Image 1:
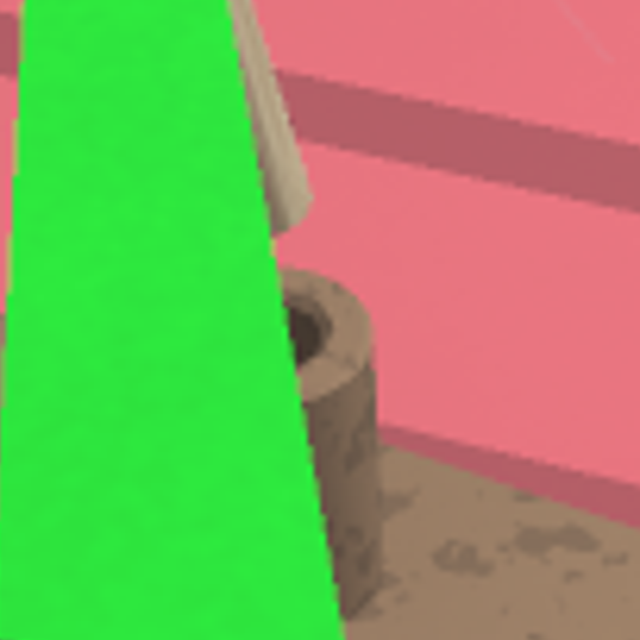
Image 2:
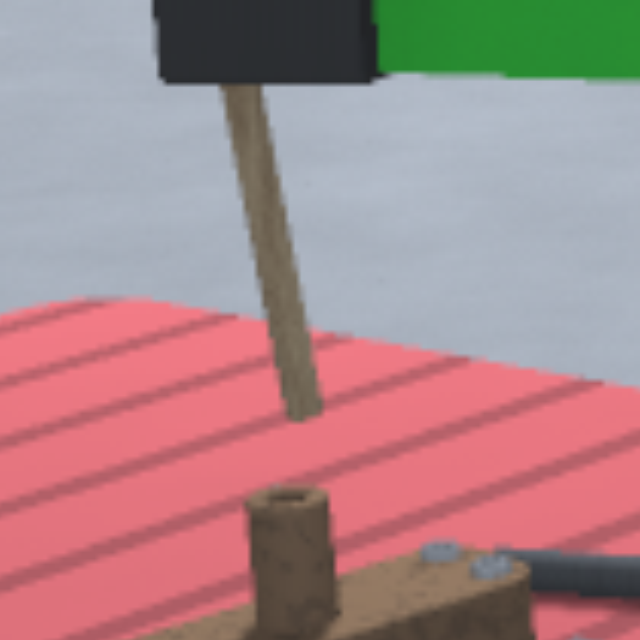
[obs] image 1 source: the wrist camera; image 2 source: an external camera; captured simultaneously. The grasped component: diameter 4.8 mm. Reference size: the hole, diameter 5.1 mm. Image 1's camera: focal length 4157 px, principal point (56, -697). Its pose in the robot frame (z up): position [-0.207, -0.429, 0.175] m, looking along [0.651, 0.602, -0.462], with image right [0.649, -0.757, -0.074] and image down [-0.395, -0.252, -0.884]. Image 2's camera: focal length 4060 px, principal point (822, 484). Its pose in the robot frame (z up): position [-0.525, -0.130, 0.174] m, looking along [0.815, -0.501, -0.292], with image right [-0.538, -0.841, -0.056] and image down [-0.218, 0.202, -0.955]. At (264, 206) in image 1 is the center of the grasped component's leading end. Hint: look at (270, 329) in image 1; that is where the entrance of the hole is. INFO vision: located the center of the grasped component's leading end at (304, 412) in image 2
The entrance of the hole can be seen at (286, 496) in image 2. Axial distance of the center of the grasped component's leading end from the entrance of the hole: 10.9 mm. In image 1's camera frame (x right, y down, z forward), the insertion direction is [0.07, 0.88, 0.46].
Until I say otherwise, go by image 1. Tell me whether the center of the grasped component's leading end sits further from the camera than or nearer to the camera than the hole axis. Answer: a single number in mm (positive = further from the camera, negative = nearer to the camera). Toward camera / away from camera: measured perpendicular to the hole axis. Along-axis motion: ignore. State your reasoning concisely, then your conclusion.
Image 1: tip at (264, 206), hole at (270, 329)
Image 2: tip at (304, 412), hole at (286, 496)
Let g be the gap along the axis, d the offset away from image 1's camera, and s the offset to the right in image 1
s ≈ 0.1 mm
In image 1 it looks 5.8 mm out along the axis: 0.75 g + 0.66 d = 5.8
In image 2 it looks 3.2 mm across the axis (right is positive): -0.9 d + 0.43 s = 3.2
Solving: g = 10.8 mm, d = -3.5 mm
Final answer: -3.5

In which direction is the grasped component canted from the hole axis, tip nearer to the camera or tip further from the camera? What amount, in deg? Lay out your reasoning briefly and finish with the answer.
If it were straight, the grasped component would be seen about 50° from end-on
It's seen about 51° from end-on
Its back end leans 51 - 50 = 1° further from the camera, so its tip points nearer to the camera
Final answer: Nearer, 1°

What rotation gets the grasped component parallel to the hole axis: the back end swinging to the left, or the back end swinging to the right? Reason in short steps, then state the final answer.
Tip at (264, 206)
10 mm back along its center line: (213, 47)
If it were straight, that would be at (254, 41)
The difference has a component of 40.9 px to the left
At about 20.99 px/mm, that's 40.9 / 20.99 = 1.9 mm
Its back end leans asin(1.9 / 10) = 11° that way, so its tip points to the right
Final answer: Right

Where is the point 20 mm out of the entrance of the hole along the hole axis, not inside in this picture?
(249, 12)

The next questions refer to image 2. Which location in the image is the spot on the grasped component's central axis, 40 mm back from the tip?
(245, 112)

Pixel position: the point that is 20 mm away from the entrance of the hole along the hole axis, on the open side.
(270, 340)

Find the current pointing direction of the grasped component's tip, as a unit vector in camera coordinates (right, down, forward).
[0.11, 0.88, 0.46]

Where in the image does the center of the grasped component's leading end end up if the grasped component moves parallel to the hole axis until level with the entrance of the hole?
(312, 496)

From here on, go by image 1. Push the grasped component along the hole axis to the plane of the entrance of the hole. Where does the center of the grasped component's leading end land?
(275, 376)

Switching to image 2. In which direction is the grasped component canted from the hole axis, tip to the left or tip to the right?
Right

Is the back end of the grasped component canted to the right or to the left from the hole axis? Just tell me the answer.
Left
